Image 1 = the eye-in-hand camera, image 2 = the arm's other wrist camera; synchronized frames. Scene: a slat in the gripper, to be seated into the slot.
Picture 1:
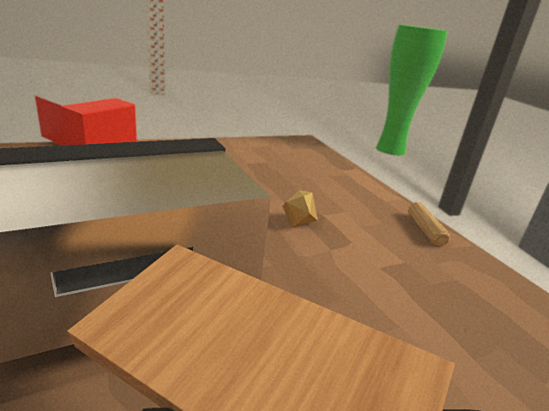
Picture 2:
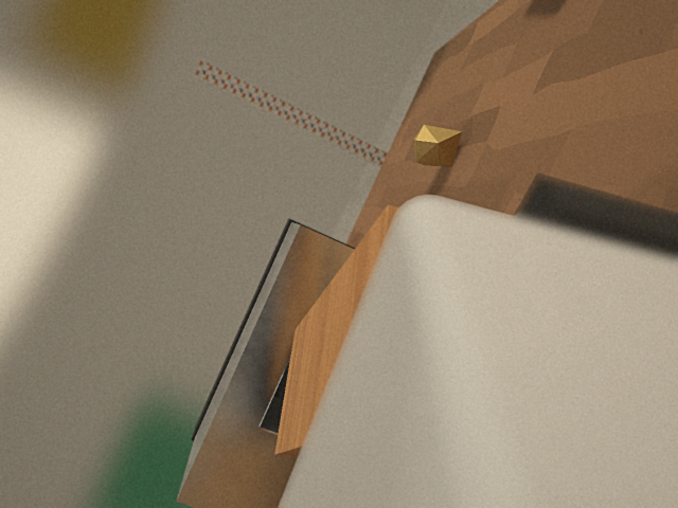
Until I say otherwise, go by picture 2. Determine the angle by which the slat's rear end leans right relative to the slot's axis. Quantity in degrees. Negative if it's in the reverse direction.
+14
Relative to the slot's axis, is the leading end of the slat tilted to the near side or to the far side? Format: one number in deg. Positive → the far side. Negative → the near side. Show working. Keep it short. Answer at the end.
Leading end at [295, 390]
50 mm back along its center line: [336, 356]
If it were straight, that would be at [310, 466]
The difference has a component of 88.2 px to the near side
At about 3.94 px/mm, that's 88.2 / 3.94 = 22.4 mm
Its rear end leans asin(22.4 / 50) = 27° that way, so its leading end points to the far side
=> +27
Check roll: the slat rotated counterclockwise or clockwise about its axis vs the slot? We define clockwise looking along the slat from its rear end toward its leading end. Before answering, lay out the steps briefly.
Across its leading end, its midline runs from [285, 388] to [304, 392]
Matched to the slot, that would run from [285, 386] to [304, 393]
So it's rolled about 11° counterclockwise
=> Counterclockwise
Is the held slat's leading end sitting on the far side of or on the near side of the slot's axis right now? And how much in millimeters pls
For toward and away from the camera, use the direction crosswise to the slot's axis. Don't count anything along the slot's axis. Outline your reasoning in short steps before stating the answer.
Picture 2: leading end at [295, 390], slot at [295, 376]
Picture 1: leading end at [130, 290], slot at [129, 270]
Let g be the gap along the axis, d the offset away from picture 2's camera, and s the offset to the right in picture 2
s ≈ -1.1 mm
In picture 2 it looks 4.4 mm out along the axis: 0.33 g + 0.94 d + 0.01 s = 4.4
In picture 1 it looks 6.0 mm out along the axis: 0.61 g + 0.34 d + 0.72 s = 6.0
Solving: g = 10.6 mm, d = 1.0 mm
=> Far side, 1.0 mm
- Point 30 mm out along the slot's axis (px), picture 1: [149, 334]
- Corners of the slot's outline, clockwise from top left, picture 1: [52, 273], [193, 247], [193, 267], [56, 295]
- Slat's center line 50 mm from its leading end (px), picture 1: [267, 363]
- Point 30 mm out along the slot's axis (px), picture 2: [302, 410]
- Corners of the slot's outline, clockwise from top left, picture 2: [309, 317], [331, 326], [281, 435], [259, 427]
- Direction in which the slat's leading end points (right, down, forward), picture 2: [-0.28, 0.41, 0.87]
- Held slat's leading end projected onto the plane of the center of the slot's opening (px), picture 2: [293, 379]
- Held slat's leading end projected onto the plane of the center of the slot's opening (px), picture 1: [124, 270]
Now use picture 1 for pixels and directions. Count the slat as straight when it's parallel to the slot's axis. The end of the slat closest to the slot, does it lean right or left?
It leans left.
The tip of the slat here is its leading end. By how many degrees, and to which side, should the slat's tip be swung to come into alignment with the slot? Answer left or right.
30 degrees, right
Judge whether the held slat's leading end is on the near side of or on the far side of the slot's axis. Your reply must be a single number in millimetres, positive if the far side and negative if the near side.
-0.6
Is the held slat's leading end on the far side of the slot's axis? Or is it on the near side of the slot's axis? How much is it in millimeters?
Near side, 0.6 mm
